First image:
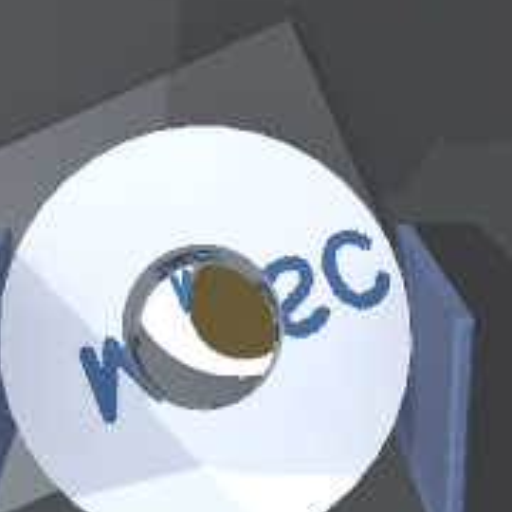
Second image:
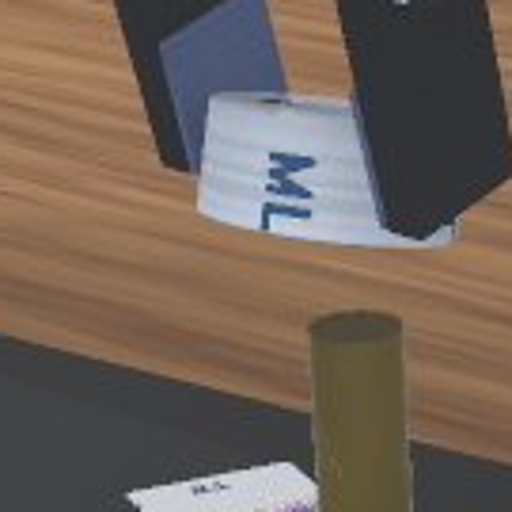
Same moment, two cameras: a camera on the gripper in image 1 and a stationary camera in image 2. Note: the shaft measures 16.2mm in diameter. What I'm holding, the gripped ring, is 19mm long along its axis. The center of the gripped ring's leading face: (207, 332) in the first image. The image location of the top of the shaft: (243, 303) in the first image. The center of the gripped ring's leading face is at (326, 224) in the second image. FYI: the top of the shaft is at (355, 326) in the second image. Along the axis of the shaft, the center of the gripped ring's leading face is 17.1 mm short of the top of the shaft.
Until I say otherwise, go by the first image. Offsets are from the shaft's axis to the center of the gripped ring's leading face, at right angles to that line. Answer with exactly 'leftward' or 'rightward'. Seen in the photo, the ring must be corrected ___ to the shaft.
rightward
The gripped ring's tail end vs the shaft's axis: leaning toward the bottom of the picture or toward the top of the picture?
Up
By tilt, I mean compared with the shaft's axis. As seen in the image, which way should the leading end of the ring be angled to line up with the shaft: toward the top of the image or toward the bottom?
top
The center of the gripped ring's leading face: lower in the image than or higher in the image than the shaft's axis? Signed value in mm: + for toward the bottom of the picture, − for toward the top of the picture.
+1
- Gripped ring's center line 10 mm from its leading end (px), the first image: (204, 329)
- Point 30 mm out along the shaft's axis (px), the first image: (252, 351)
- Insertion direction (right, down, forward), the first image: [0.03, 0.04, 1.00]
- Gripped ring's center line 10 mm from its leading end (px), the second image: (332, 164)
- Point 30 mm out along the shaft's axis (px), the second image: (346, 154)
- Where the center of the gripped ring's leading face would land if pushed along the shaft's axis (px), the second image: (331, 321)
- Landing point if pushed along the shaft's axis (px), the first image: (208, 307)
